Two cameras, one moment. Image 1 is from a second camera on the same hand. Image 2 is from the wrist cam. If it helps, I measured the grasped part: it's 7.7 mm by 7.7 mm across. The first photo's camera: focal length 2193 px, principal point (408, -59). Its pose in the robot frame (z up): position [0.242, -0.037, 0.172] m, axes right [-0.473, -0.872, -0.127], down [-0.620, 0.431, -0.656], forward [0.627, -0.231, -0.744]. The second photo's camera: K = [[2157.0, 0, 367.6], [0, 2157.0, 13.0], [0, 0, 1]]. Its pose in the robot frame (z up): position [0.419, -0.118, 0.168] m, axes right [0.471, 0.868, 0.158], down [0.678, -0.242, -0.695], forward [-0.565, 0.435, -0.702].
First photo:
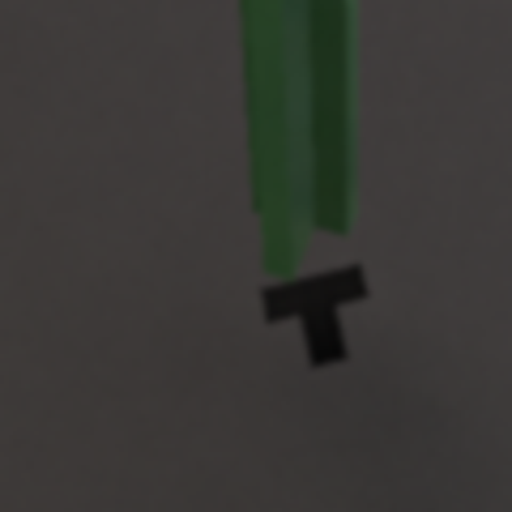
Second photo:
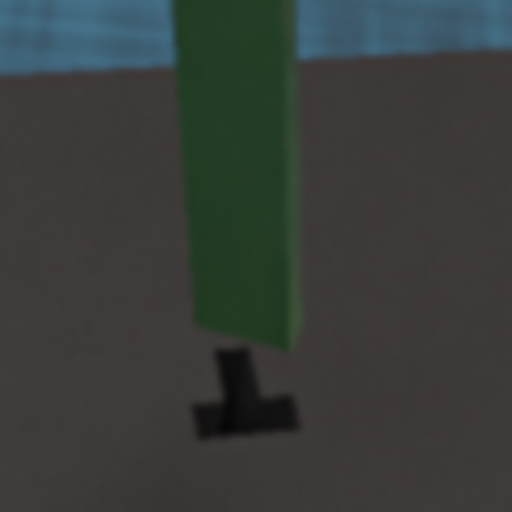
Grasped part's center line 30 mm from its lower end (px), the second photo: (248, 37)
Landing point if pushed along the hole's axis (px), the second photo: (240, 389)
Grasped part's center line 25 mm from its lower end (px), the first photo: (286, 19)
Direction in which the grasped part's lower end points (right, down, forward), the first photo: [-0.02, 0.68, 0.73]
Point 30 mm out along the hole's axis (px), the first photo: (251, 91)
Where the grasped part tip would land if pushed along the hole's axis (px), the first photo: (320, 320)
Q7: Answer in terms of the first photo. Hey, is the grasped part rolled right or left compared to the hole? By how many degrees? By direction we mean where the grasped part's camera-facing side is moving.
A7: Left, 29.2°
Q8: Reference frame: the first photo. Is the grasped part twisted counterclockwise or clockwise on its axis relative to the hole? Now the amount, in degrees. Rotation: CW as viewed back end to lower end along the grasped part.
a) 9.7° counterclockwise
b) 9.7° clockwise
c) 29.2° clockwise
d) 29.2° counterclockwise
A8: c
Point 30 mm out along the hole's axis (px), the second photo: (289, 149)
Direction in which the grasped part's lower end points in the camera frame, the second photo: [-0.02, 0.68, 0.73]
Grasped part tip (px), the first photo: (295, 236)
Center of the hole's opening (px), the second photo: (240, 391)
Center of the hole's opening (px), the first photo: (319, 319)
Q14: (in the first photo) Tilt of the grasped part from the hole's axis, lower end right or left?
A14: Left
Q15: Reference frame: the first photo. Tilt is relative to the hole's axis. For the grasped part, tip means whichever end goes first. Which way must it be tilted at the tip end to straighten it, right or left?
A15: right
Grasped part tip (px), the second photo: (258, 300)
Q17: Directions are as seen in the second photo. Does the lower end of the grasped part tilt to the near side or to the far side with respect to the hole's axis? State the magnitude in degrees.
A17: Far side, 2.7°
